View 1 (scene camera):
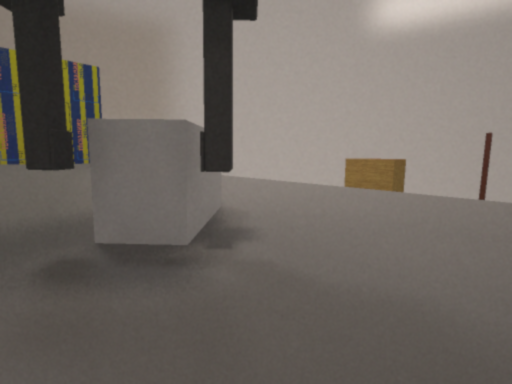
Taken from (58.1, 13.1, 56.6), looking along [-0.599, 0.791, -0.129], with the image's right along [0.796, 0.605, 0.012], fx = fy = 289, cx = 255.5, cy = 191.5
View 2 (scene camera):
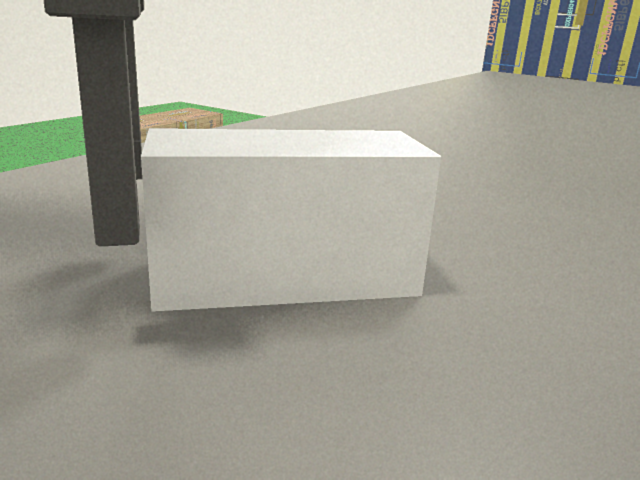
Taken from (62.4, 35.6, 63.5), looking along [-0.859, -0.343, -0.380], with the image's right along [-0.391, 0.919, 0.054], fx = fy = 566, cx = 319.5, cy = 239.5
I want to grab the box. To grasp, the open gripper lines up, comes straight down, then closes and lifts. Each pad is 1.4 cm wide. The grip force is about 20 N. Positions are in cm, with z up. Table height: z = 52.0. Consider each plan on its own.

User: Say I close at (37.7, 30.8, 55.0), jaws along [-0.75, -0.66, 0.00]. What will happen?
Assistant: A finger catches its edge, and pushes it aside.

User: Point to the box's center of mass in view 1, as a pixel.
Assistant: (174, 175)

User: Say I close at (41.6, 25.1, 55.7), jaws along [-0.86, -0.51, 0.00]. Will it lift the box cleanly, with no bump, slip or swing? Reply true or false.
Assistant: true

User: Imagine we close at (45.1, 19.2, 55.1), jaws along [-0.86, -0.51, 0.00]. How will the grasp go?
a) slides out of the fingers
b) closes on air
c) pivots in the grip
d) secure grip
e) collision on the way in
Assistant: b

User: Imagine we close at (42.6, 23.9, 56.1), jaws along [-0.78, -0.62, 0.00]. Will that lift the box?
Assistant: Yes.
